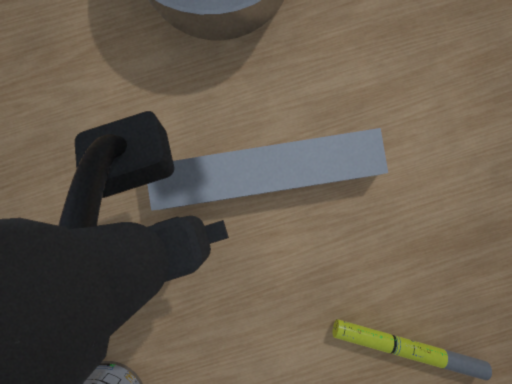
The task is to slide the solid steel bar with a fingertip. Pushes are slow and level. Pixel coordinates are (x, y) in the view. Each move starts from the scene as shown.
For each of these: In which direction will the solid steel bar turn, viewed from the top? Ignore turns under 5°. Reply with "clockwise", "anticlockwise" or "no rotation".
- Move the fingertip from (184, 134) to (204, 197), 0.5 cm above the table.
anticlockwise
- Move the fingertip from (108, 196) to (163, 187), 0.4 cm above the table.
no rotation
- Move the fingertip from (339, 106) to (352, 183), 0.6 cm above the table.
clockwise
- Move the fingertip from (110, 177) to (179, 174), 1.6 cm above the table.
no rotation
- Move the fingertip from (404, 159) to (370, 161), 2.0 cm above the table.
no rotation
